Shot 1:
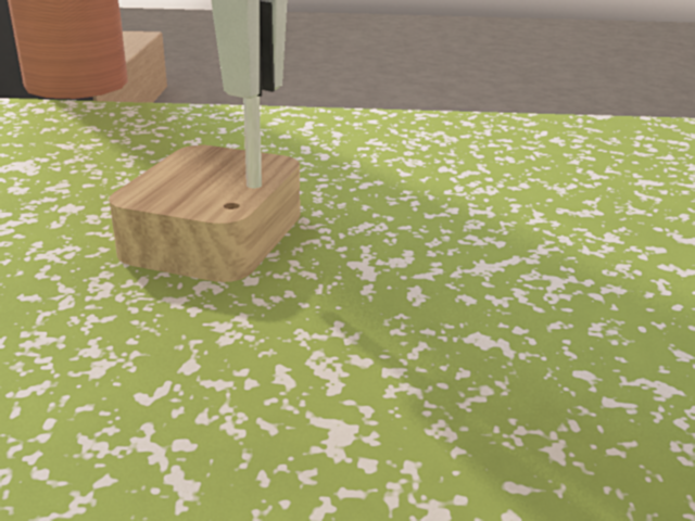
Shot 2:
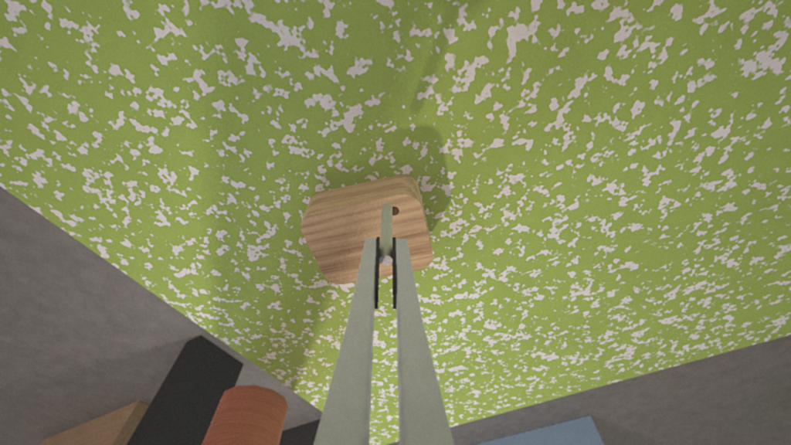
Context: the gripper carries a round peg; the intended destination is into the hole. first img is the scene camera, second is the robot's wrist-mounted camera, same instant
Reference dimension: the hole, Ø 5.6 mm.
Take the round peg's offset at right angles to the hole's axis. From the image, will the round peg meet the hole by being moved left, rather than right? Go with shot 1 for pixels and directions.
Yes
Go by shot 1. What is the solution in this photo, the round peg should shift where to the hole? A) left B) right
A
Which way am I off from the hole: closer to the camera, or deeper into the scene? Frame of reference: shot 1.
Closer to the camera.
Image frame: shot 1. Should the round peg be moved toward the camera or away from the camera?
away from the camera
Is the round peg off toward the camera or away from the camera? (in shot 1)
toward the camera
